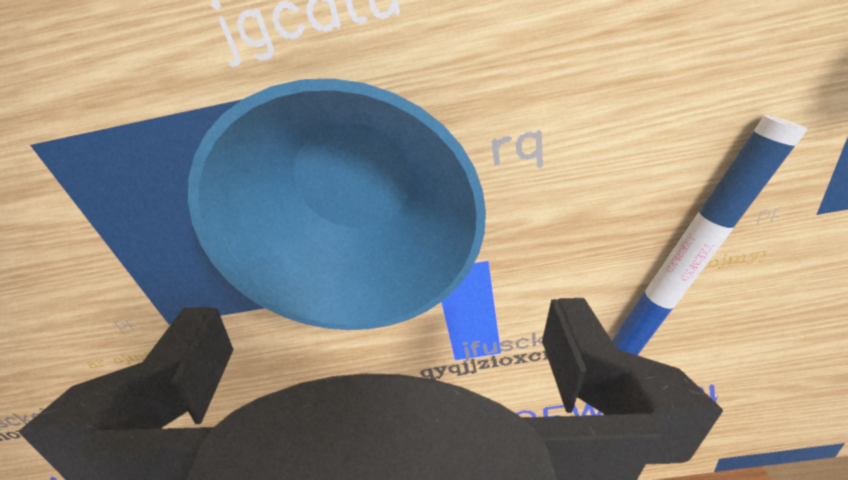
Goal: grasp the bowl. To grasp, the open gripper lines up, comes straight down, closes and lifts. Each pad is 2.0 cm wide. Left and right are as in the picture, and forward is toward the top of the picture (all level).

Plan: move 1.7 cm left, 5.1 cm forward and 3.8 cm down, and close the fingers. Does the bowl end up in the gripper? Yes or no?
Yes

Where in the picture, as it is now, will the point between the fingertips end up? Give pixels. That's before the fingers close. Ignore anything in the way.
(333, 138)

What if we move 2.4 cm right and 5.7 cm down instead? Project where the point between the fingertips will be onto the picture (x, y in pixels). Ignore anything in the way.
(446, 230)

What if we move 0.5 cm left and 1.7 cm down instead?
(375, 290)
